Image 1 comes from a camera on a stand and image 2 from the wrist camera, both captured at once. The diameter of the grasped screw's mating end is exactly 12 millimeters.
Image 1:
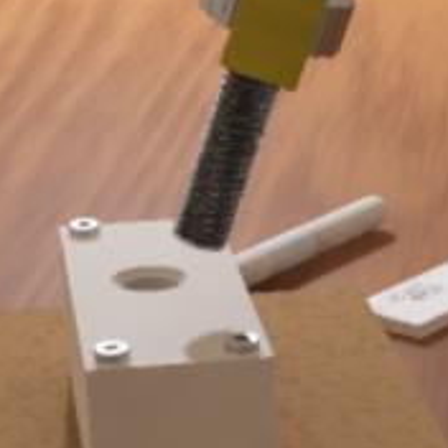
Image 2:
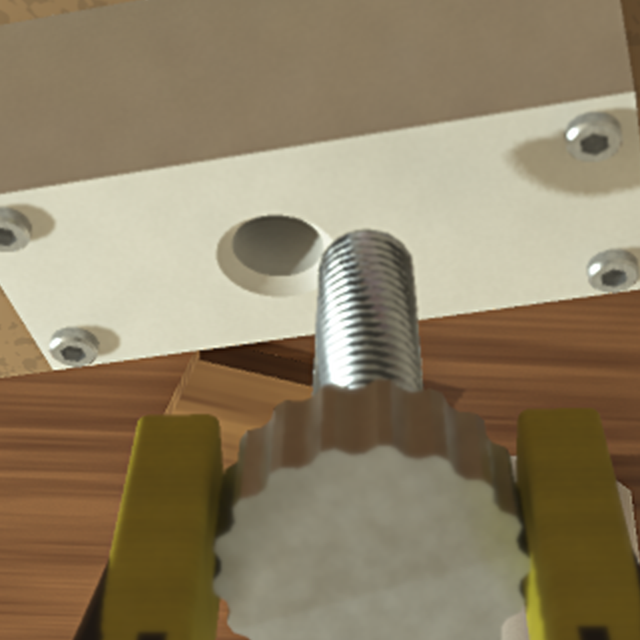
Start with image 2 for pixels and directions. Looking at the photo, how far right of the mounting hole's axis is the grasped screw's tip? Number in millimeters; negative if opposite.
11
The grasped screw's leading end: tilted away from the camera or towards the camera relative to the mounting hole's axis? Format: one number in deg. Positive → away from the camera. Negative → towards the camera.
20
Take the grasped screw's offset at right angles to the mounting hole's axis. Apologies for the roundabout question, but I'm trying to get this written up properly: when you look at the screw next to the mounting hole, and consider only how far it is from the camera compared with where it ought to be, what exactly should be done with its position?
Move it farther from the camera
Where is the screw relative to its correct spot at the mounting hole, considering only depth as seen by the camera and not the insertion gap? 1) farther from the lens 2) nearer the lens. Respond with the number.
2
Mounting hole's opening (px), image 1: (149, 278)
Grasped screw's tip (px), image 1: (198, 239)
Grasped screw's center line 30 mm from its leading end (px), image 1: (243, 104)
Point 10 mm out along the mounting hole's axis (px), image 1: (147, 233)
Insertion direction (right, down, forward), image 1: [-0.01, 0.90, 0.44]
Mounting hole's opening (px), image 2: (277, 257)
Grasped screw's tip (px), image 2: (366, 269)
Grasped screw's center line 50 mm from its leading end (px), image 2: (370, 528)
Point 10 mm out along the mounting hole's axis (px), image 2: (274, 315)
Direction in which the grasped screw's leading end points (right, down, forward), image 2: [0.00, -0.52, 0.85]
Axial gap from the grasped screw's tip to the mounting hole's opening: 13 mm
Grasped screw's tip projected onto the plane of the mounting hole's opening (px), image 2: (366, 194)
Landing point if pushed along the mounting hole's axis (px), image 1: (200, 298)
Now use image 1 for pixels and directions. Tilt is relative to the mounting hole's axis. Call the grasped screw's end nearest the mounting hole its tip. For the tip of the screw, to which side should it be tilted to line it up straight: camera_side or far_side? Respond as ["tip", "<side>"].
["tip", "camera_side"]
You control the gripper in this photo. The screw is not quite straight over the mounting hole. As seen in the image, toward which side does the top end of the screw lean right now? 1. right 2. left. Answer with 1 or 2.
1
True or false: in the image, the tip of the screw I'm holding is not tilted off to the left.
False
